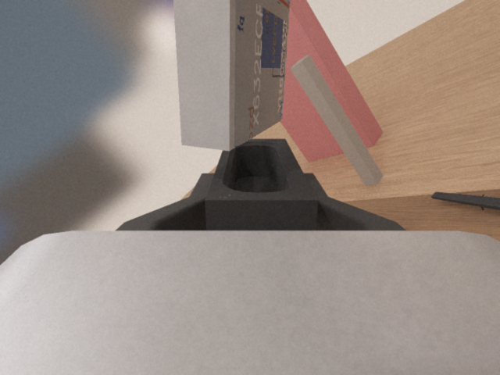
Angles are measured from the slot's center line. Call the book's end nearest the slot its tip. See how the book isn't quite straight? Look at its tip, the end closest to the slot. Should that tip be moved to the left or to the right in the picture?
Right
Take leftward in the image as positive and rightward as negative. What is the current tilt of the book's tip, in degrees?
2°
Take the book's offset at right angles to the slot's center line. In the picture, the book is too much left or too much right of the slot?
Too much left
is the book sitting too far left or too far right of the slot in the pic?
too far left
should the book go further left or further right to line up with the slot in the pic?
further right
